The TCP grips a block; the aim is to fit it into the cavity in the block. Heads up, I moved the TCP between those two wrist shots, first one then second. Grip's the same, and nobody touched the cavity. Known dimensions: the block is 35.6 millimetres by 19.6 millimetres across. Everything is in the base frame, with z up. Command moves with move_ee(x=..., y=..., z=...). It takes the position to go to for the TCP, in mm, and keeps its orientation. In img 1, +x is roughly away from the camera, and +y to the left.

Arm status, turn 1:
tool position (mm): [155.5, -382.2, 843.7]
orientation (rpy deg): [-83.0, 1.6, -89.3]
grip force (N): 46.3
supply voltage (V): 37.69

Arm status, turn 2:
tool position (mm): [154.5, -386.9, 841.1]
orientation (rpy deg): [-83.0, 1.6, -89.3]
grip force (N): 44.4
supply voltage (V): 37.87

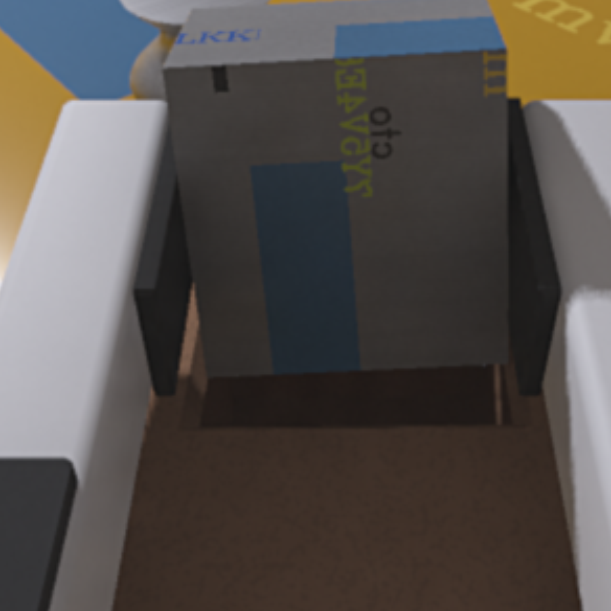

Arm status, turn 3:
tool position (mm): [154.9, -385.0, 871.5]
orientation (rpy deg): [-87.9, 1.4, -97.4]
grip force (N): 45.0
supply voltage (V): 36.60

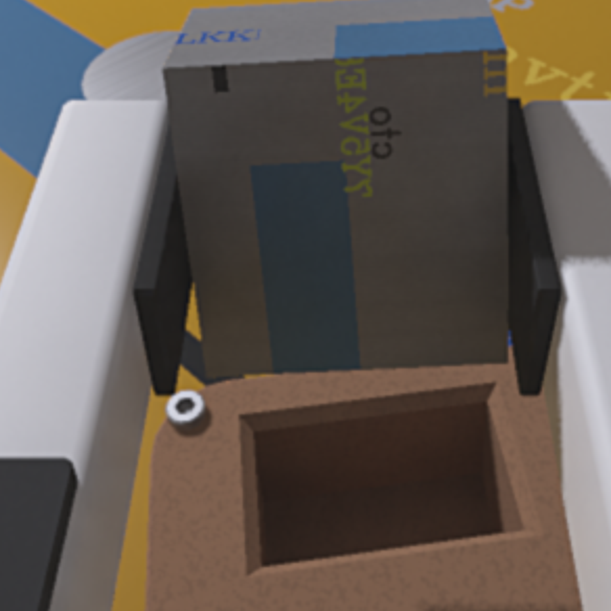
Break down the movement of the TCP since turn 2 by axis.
[0.4, 1.9, 30.4]

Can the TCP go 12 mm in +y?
move_ee(x=154.9, y=-373.0, z=871.5)

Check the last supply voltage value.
36.60 V
